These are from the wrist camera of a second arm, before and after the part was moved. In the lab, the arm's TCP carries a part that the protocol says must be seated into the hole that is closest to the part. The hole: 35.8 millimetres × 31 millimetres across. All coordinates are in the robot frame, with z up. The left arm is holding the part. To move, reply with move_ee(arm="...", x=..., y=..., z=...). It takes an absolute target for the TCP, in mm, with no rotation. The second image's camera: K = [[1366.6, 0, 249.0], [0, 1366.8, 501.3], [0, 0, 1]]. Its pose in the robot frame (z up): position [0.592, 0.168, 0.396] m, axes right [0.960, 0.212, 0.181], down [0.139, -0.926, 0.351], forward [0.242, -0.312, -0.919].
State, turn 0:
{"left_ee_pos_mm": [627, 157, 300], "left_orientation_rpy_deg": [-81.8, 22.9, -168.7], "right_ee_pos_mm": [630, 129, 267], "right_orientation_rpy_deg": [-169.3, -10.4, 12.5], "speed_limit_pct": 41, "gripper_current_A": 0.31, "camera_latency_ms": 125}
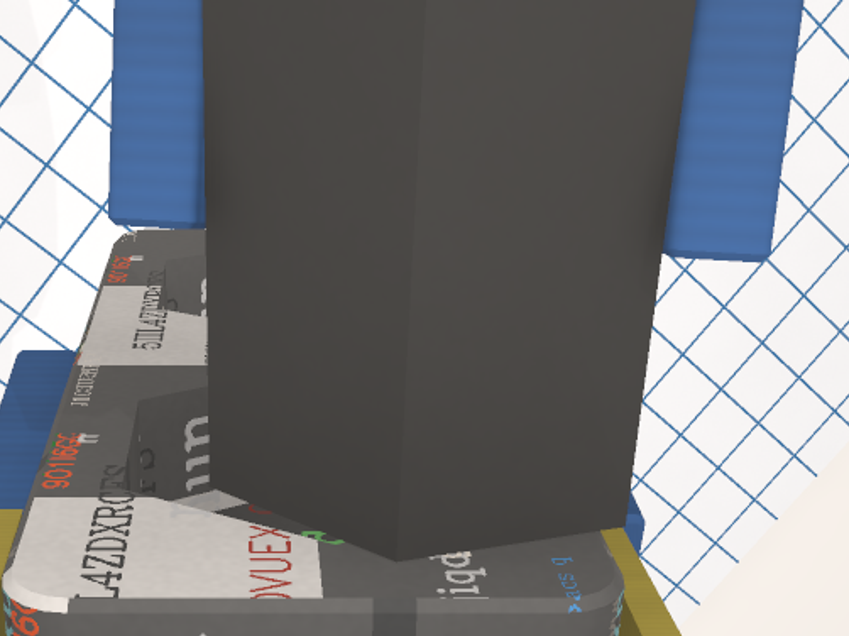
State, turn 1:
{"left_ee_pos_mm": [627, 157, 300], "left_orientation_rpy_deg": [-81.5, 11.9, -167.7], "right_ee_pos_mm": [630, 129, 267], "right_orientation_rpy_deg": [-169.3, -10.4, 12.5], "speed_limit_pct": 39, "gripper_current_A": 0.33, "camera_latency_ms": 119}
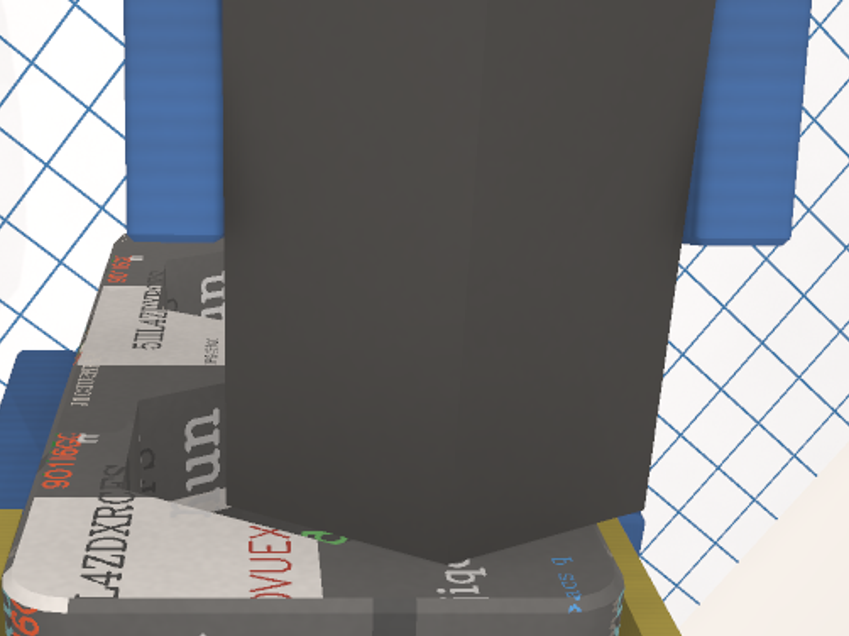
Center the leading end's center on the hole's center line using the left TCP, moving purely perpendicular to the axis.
move_ee(arm="left", x=620, y=156, z=295)
